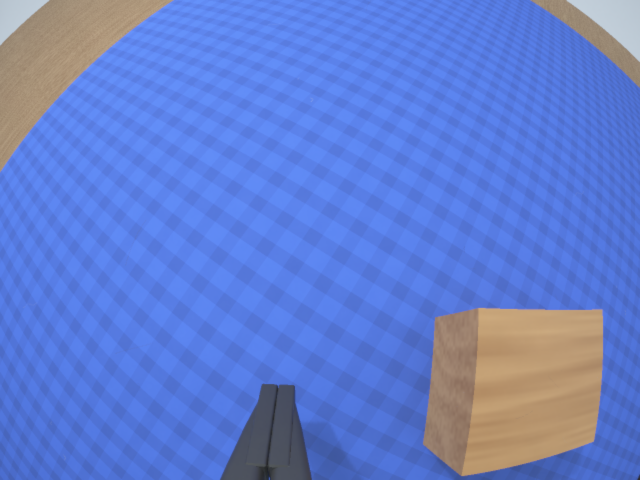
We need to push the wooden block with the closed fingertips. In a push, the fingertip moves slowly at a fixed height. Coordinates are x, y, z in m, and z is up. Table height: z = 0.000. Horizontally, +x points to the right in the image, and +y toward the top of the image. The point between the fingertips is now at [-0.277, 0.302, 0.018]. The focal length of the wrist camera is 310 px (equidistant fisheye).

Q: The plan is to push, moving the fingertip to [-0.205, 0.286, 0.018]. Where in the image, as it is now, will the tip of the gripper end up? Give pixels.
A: [474, 420]

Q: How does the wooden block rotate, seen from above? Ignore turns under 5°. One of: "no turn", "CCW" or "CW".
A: CCW

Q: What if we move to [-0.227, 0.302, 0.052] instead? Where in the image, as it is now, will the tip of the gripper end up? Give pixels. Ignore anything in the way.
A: [466, 405]

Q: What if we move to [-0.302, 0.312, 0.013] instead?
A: [211, 360]

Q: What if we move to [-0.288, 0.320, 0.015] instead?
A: [247, 340]

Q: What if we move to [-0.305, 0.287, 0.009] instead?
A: [207, 420]

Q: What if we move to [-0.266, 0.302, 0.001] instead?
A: [310, 387]

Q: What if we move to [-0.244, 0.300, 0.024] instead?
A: [378, 400]
